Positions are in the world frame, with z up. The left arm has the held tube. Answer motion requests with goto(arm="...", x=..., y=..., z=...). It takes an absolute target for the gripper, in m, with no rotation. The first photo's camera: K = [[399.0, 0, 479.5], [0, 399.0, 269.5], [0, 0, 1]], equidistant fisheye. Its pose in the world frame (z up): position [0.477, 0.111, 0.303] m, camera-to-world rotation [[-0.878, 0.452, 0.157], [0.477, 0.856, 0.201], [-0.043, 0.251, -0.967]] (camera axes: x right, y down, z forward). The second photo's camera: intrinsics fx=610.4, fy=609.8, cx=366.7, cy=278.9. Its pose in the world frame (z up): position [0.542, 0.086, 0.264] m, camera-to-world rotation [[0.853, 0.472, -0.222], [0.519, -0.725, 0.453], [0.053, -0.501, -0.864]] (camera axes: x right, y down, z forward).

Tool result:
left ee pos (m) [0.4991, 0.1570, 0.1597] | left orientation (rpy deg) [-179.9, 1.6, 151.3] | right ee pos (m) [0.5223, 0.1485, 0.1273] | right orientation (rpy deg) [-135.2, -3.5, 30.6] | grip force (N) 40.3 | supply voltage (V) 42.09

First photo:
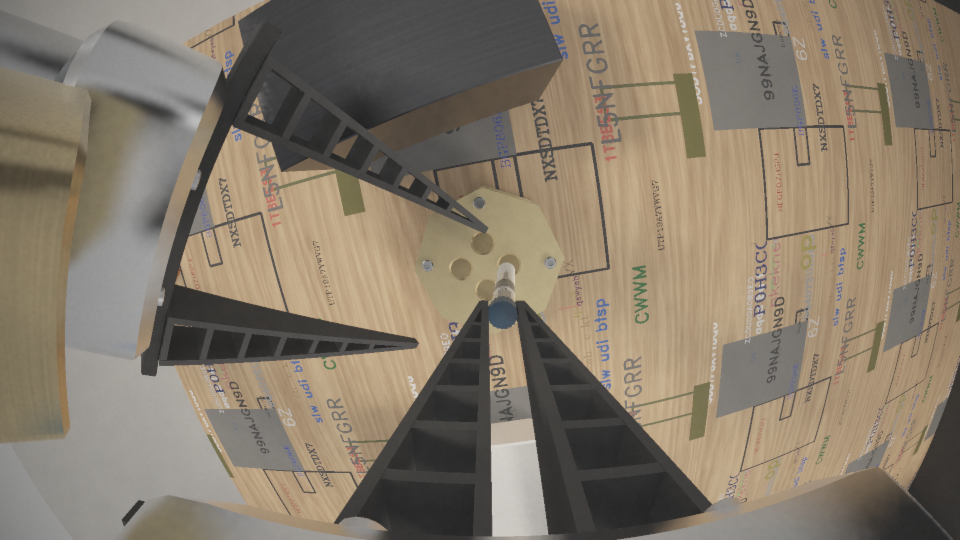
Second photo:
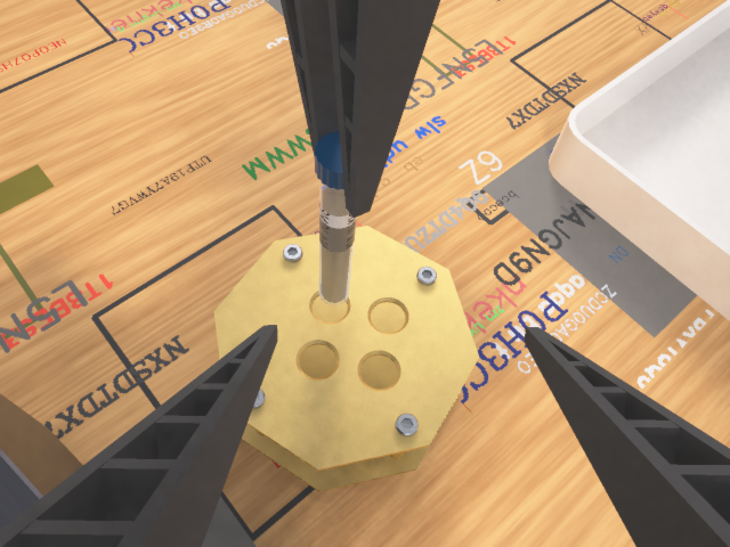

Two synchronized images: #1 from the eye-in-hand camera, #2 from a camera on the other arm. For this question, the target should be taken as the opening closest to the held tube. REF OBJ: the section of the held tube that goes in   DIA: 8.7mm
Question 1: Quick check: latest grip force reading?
40.3 N
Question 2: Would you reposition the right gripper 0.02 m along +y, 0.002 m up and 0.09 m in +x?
goto(arm="right", x=0.6123, y=0.1685, z=0.1293)
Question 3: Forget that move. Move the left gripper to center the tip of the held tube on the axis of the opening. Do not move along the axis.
goto(arm="left", x=0.4975, y=0.1574, z=0.1597)
